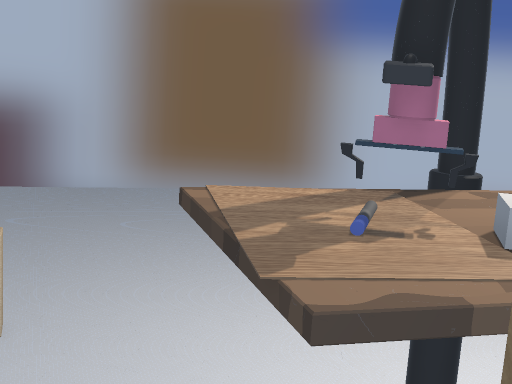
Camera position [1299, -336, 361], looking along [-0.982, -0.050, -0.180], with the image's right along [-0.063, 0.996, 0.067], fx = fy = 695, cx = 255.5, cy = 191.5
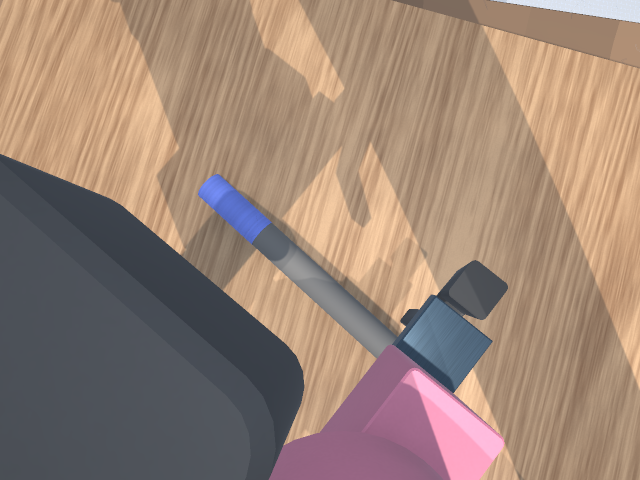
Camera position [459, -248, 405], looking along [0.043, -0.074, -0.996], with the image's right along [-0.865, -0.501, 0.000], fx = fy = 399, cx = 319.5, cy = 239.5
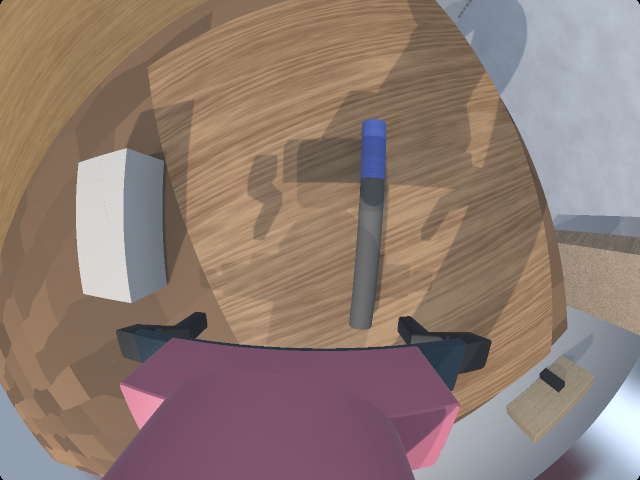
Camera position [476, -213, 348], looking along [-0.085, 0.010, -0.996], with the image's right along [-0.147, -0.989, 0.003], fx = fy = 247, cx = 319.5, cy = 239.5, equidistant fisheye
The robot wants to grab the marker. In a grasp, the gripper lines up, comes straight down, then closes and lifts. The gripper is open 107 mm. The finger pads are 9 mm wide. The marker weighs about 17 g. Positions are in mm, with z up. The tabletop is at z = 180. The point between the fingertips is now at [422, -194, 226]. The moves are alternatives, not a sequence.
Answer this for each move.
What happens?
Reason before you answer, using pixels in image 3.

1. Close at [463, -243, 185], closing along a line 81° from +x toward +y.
Open fingertips: [286, 230] and [438, 233]
Their height above the table: 5 mm
Way in: clear.
The fingers overlap it by 11 mm from their tips.
Width at the pads: 15 mm
Once gripped, the pads press on it head-on.
Weight: about 17 g
Center of mass: [370, 224], 5 mm horizontally from the middle of where it's gripped
The pads can hold that.
Answer: It's held firmly, and lifts cleanly.

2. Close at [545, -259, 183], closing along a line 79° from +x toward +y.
Open fingertips: [294, 110] and [437, 124]
Their height above the table: 3 mm
Way in: clear.
Between the pads: nothing. They close 4 mm to the side of it.
Answer: The fingers miss it, and close on air.

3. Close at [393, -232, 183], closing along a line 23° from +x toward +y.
Open fingertips: [323, 269] and [392, 376]
Their height above the table: 3 mm
Way in: clear.
The fingers overlap it by 13 mm from their tips.
They only catch its edge, so the first finger pushes it aside.
Answer: A finger catches its edge, and pushes it aside.

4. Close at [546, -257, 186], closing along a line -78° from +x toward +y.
Open fingertips: [294, 136] and [429, 97]
Their height above the table: 6 mm
Way in: clear.
Between the pads: nothing. They close 2 mm to the side of it.
Answer: The fingers miss it, and close on air.

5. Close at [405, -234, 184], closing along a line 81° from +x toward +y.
Open fingertips: [288, 313] and [431, 311]
Their height above the table: 4 mm
Way in: clear.
The fingers overlap it by 12 mm from their tips.
Width at the pads: 15 mm
Once gripped, the pads press on it head-on.
Weight: about 17 g
Center of mass: [370, 224], 64 mm horizontally from the middle of where it's gripped
The pads can hold that.
Answer: It's held firmly, and lifts cleanly.

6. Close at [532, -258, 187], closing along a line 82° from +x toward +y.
Open fingertips: [294, 129] and [442, 136]
Their height above the table: 7 mm
Way in: clear.
The fingers overlap it by 9 mm from their tips.
Width at the pads: 16 mm
Once gripped, the pads press on it head-on.
Weight: about 17 g
Center of mass: [370, 224], 66 mm horizontally from the middle of where it's gripped
The pads can hold that.
Answer: It's held firmly, and lifts cleanly.

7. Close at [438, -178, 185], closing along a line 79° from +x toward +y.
Open fingertips: [205, 276] and [355, 285]
Their height above the table: 5 mm
Way in: a finger hits the marker at [367, 282].
Answer: A finger hits the marker on the way in.

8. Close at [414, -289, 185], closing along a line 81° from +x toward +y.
Open fingertips: [363, 291] and [488, 284]
Their height above the table: 5 mm
Way in: a finger hits the marker at [366, 290].
Answer: A finger hits the marker on the way in.
